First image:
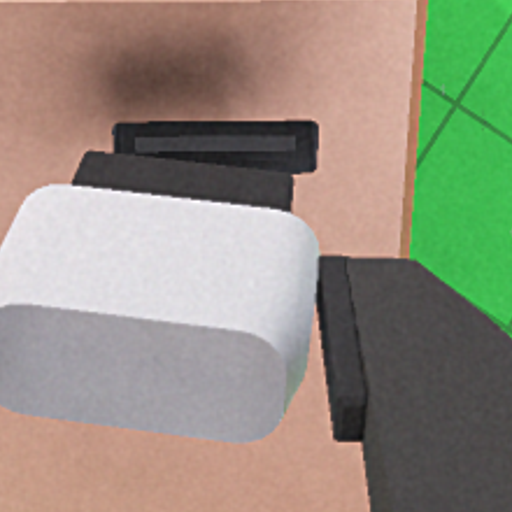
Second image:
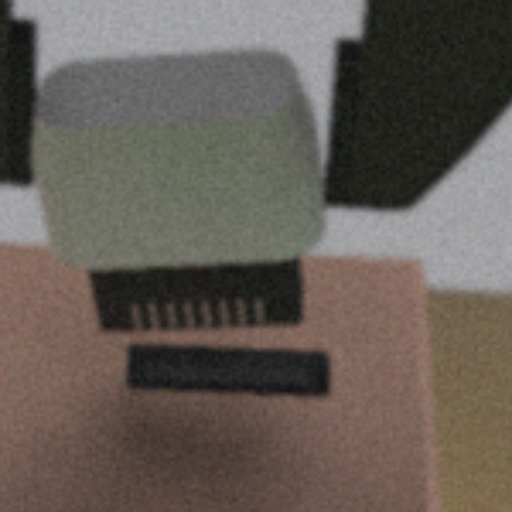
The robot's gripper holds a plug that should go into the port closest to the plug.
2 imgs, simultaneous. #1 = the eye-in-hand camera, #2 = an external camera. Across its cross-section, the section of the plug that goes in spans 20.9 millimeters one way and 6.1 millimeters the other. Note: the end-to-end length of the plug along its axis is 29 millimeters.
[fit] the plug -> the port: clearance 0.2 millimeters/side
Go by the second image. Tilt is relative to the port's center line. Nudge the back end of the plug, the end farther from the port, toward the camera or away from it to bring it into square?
Toward the camera
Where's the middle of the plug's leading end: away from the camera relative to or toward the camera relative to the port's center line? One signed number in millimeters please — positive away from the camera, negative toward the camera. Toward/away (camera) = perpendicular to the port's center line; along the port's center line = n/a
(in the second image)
1
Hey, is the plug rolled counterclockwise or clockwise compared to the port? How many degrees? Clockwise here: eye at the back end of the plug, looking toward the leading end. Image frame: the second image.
Clockwise, 2°
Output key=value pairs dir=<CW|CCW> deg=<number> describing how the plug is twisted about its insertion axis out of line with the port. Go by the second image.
dir=CW deg=2
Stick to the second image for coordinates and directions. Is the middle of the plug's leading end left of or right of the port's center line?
Left
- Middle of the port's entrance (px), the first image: (215, 148)
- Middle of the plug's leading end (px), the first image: (187, 187)
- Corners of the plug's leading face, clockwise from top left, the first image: (84, 148), (295, 172), (290, 226), (83, 202)
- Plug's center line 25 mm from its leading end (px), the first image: (139, 343)
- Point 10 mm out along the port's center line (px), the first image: (217, 205)
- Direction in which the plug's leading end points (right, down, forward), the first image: [0.13, -0.35, 0.93]
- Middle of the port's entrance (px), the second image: (228, 369)
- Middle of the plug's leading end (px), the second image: (202, 310)
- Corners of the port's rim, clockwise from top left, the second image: (126, 342), (330, 350), (331, 398), (124, 389)
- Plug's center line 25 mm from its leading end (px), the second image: (170, 120)
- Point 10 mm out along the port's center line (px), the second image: (231, 303)
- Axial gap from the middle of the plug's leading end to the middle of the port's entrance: 8 mm
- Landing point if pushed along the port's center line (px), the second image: (200, 363)
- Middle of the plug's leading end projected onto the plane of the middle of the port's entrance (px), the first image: (187, 142)
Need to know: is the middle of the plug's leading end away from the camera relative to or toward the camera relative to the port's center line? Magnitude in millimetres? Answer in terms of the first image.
Toward, 1 mm
